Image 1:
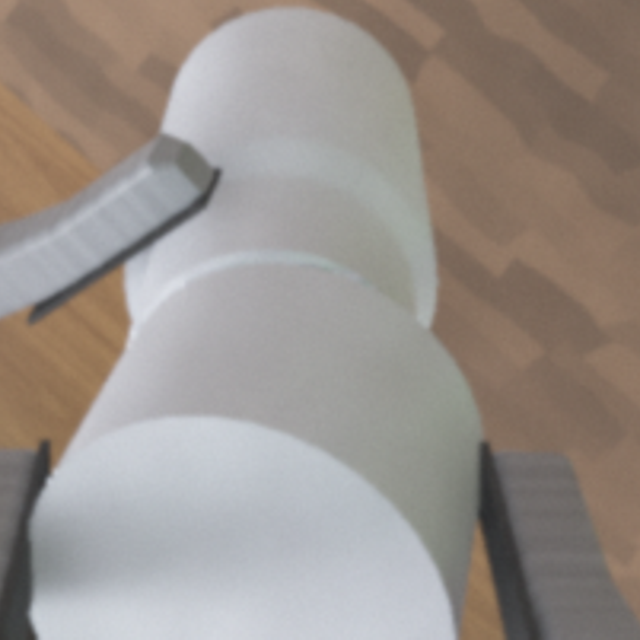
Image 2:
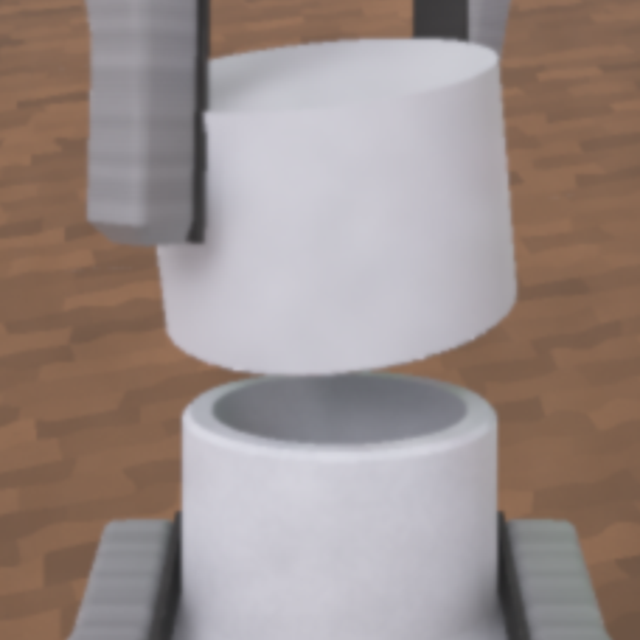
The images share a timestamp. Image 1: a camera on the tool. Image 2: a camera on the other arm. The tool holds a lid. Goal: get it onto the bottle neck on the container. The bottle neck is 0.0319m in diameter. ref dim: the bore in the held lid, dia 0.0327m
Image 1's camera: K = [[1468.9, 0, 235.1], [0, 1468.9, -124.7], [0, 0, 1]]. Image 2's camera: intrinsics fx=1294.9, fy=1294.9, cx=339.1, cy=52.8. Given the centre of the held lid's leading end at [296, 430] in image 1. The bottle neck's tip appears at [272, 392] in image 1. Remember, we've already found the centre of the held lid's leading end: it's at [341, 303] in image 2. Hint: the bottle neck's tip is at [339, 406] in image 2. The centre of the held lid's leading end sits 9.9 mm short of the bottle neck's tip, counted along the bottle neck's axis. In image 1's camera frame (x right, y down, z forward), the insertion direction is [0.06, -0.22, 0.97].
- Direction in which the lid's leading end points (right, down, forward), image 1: [0.25, -0.25, 0.93]
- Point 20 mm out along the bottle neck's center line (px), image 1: [264, 515]
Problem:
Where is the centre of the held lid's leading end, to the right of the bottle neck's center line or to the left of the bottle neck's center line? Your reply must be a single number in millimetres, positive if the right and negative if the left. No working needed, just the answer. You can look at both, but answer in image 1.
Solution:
2.6
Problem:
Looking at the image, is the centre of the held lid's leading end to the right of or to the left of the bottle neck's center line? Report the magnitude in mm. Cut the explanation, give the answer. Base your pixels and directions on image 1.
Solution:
Right, 2.6 mm
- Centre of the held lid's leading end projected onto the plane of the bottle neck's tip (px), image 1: [298, 374]
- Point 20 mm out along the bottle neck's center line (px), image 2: [339, 210]
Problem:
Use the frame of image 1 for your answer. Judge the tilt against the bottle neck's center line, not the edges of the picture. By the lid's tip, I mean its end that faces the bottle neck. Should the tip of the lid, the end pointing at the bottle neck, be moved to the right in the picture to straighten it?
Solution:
No
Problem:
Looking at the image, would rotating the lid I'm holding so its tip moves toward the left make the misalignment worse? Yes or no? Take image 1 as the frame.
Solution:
No
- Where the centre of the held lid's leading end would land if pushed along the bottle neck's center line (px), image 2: [341, 397]
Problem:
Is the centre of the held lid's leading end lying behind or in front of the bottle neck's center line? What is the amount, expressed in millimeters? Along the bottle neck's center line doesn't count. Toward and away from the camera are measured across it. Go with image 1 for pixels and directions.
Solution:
In front, 2.2 mm
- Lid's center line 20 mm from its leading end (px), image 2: [322, 117]
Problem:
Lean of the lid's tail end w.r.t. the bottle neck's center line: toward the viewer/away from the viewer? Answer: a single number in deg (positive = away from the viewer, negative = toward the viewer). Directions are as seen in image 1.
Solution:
2.7
